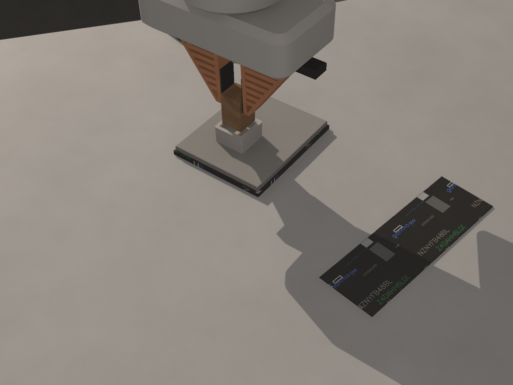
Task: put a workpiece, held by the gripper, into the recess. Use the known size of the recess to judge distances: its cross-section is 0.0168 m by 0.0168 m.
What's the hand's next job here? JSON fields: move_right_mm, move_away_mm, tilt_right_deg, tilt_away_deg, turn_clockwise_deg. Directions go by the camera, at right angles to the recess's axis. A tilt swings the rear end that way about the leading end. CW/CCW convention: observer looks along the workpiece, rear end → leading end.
{"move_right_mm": -0.2, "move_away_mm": -0.5, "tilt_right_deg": 0, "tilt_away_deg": 0, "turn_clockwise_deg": 0}
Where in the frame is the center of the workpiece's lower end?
(238, 122)
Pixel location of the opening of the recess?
(238, 124)
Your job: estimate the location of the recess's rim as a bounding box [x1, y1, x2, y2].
[220, 113, 256, 135]
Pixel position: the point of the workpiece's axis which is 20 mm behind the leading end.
(237, 97)
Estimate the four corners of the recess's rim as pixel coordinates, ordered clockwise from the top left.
(220, 125), (236, 113), (256, 122), (240, 135)
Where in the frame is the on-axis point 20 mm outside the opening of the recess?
(237, 99)
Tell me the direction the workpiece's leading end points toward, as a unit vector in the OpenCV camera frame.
[0.01, 0.71, 0.70]
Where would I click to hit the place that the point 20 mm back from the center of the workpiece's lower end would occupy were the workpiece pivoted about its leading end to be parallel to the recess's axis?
(237, 97)
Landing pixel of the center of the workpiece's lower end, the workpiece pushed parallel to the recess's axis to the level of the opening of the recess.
(238, 123)
